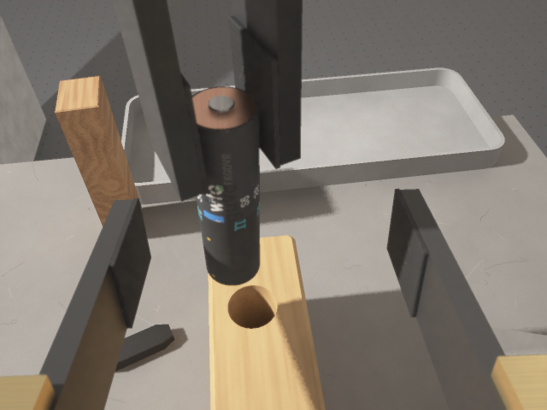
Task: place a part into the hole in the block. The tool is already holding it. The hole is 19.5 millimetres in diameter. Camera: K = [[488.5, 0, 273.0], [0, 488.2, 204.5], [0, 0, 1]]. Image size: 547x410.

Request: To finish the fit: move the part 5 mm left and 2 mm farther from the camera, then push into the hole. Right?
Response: Not yet. That move goes the wrong way. Move the part 5 mm right and 2 mm farther from the camera. Then guide it straight in.
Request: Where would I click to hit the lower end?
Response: (233, 263)
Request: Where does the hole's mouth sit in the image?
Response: (252, 306)
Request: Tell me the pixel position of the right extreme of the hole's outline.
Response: (277, 303)
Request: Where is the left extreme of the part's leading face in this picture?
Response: (206, 266)
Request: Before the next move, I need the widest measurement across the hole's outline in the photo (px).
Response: 50 px
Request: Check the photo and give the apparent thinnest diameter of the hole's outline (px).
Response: 43 px
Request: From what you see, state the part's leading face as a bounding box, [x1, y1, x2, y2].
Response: [206, 242, 260, 286]
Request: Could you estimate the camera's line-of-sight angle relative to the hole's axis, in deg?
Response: 32°
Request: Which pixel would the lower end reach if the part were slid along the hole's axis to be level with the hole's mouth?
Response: (239, 313)
